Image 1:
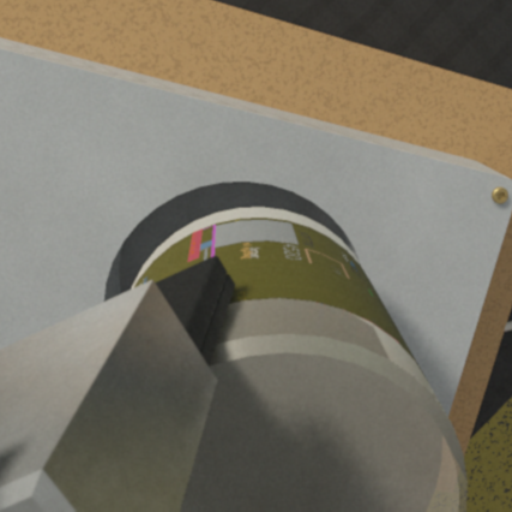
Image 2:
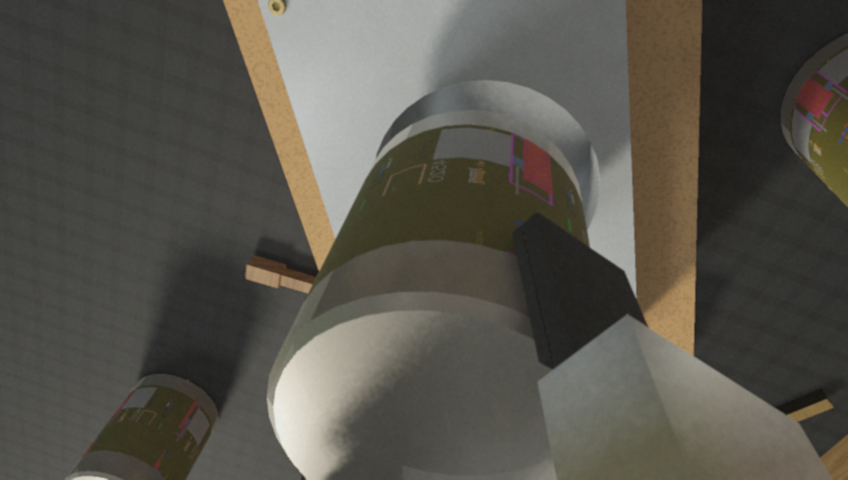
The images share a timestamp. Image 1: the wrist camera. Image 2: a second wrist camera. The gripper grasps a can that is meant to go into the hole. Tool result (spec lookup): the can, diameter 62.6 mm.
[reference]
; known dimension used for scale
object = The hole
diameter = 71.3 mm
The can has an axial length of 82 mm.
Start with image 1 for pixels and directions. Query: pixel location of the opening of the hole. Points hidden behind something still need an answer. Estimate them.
[240, 306]

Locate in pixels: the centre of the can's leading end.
[254, 323]

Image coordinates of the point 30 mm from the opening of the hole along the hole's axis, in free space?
[243, 351]

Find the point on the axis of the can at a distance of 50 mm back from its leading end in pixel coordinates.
[263, 422]

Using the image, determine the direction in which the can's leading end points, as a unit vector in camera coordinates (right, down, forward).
[-0.25, -0.24, 0.94]

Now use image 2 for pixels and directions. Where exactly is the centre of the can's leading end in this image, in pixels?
[470, 210]

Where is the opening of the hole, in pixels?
[483, 191]

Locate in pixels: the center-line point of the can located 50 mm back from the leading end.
[453, 322]

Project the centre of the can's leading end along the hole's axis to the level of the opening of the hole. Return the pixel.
[474, 185]

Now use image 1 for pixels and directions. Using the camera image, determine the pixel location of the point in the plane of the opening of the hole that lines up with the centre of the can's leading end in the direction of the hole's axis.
[252, 300]

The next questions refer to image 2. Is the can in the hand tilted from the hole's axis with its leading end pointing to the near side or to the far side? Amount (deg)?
0°

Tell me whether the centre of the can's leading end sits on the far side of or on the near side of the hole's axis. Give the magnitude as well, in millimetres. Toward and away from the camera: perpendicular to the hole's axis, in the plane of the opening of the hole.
near side, 1.9 mm
